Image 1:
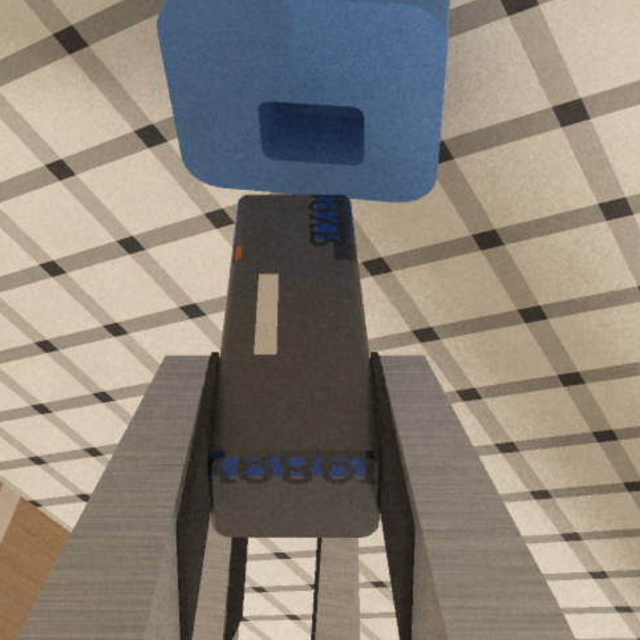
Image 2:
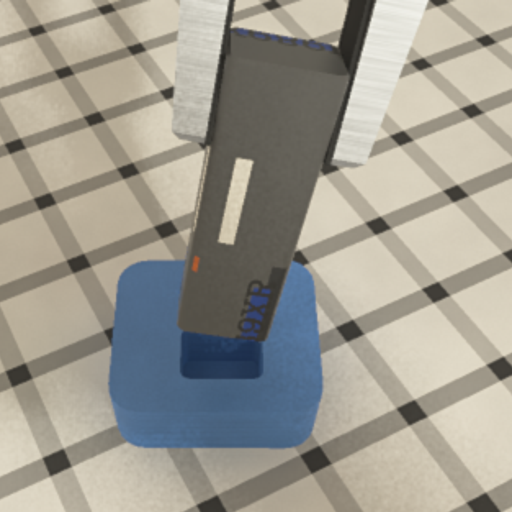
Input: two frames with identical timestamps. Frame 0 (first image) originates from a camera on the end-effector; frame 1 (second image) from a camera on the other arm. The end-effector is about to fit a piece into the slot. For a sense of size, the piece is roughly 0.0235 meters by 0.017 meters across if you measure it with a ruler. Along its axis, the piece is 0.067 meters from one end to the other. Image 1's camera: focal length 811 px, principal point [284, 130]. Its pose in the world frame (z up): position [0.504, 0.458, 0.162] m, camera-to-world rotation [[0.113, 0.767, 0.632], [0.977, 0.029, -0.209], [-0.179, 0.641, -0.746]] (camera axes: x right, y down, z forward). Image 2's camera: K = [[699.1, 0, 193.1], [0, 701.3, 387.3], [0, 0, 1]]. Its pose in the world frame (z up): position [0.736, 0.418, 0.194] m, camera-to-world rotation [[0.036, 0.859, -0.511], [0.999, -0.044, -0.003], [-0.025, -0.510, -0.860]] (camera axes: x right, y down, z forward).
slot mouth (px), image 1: [311, 134]
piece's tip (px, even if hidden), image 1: [294, 227]
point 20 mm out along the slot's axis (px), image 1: [296, 195]
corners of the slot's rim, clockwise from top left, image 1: [256, 100], [364, 107], [364, 166], [262, 159]
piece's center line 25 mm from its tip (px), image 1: [294, 303]
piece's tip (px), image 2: [222, 316]
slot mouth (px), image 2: [221, 352]
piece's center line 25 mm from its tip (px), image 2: [242, 234]
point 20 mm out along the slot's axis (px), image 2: [222, 311]
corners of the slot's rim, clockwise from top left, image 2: [181, 328], [261, 328], [264, 378], [179, 378]
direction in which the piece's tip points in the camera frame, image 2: [-0.16, 0.69, 0.71]
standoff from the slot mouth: 24.5 mm
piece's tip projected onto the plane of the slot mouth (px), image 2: [221, 367]
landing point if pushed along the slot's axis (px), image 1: [312, 150]
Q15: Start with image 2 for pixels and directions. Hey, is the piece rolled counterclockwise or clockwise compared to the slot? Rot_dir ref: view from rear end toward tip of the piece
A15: clockwise
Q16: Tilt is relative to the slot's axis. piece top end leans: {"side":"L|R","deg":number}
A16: {"side":"R","deg":10}
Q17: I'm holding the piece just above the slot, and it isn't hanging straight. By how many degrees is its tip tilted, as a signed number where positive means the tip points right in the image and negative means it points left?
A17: -10°
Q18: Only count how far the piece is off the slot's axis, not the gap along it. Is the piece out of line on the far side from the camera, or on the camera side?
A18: On the camera side, 5.0 mm.
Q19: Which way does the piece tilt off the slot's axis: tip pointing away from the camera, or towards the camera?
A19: towards
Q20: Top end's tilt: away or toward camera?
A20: away
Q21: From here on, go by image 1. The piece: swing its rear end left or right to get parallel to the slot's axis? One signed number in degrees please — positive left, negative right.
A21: +7
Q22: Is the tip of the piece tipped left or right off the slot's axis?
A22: left
